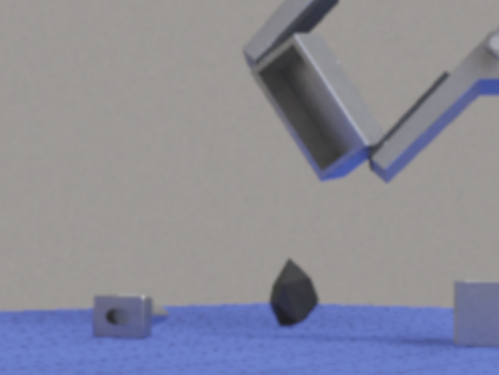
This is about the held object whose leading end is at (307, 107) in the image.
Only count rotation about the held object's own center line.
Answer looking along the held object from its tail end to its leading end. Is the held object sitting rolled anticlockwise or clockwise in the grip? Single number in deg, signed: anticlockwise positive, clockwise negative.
+16.2
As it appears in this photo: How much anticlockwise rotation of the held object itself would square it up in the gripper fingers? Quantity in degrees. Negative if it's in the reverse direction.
+16.2
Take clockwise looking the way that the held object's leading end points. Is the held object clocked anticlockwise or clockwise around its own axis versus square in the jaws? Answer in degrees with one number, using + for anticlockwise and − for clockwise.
+16.2
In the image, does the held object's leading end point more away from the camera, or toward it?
toward
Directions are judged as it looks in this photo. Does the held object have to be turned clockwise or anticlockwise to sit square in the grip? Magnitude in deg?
16.2° anticlockwise
